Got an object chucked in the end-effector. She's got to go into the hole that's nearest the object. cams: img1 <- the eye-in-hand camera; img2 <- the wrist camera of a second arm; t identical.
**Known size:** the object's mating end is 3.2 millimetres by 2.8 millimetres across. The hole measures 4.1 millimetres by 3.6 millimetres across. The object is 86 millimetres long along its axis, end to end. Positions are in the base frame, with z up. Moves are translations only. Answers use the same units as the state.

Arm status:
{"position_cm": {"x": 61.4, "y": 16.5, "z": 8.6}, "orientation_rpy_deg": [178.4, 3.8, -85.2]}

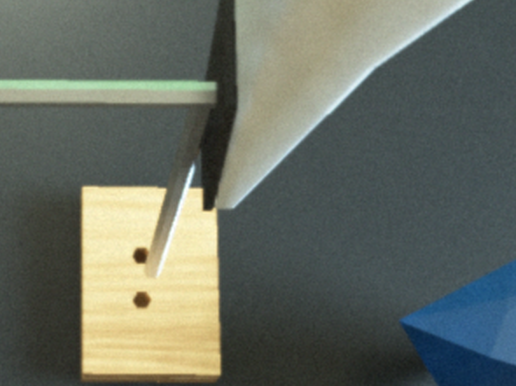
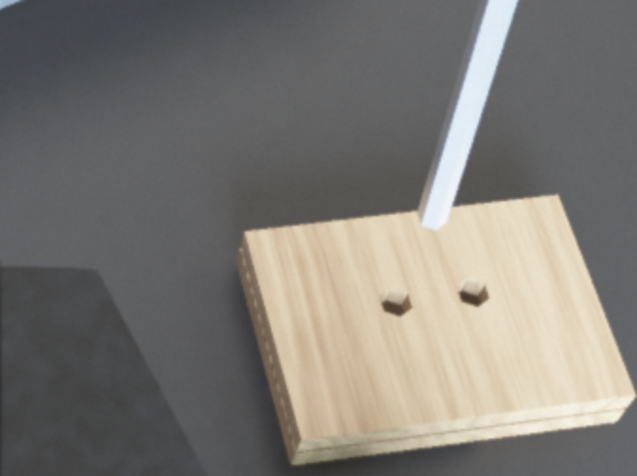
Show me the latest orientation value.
[178.4, 3.8, -85.2]

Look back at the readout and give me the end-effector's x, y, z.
{"x": 61.4, "y": 16.5, "z": 8.6}

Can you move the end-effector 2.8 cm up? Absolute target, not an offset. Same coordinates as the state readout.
{"x": 61.4, "y": 16.5, "z": 11.4}
